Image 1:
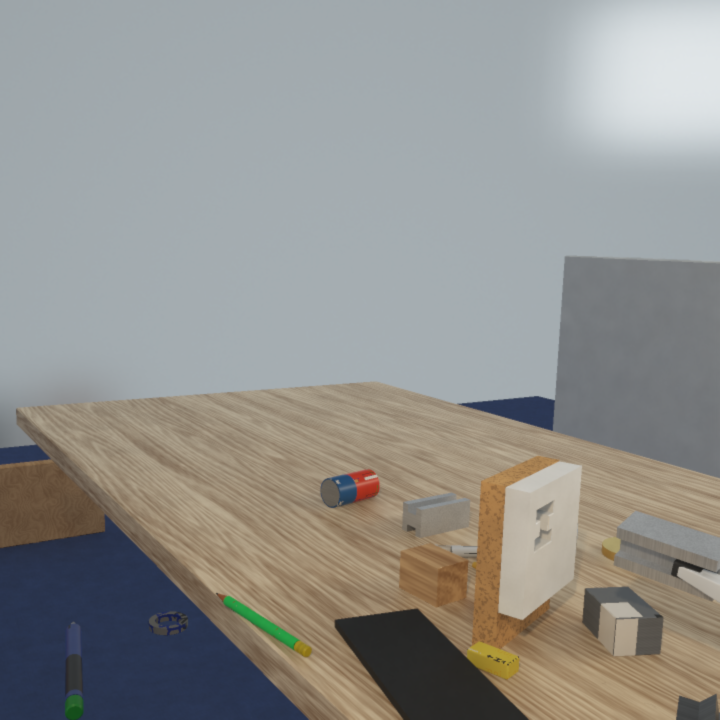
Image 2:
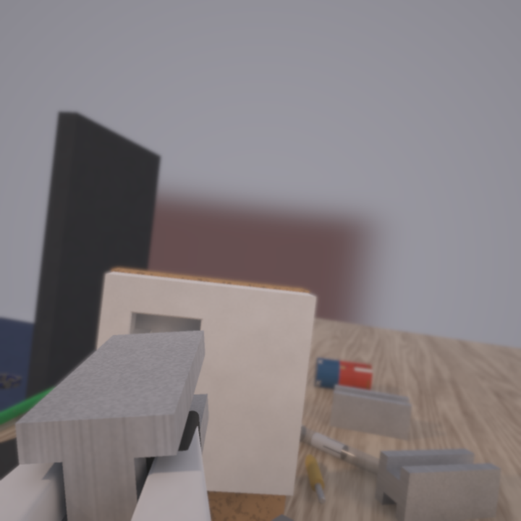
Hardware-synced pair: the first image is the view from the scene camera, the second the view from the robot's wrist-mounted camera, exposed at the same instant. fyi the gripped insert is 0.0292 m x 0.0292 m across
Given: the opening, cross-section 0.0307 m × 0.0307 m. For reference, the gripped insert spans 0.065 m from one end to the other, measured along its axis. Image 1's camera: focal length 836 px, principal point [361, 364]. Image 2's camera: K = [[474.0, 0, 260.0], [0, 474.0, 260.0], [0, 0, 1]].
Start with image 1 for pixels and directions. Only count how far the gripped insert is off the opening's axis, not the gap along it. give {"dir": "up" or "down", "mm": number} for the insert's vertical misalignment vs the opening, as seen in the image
{"dir": "up", "mm": 4.8}
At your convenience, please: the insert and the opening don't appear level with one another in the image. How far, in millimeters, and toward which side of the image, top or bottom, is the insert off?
Toward the top, 4.8 mm
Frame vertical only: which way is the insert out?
Toward the top
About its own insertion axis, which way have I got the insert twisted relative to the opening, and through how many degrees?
Counterclockwise, through 10 degrees.
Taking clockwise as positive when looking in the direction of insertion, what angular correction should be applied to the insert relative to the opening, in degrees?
10°
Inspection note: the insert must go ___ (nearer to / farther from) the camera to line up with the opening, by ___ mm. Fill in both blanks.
Nearer to, 2.4 mm
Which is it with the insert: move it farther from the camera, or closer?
Move it closer to the camera, 2.4 mm.
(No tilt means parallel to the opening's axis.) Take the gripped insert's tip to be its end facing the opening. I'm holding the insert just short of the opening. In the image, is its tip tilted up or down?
Up
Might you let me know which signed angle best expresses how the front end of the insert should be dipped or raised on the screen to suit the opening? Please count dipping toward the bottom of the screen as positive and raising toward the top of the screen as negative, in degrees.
+6°
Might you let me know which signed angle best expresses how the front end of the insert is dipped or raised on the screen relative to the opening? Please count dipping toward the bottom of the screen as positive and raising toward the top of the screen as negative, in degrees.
-6°
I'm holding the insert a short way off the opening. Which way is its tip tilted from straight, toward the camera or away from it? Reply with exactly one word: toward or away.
away
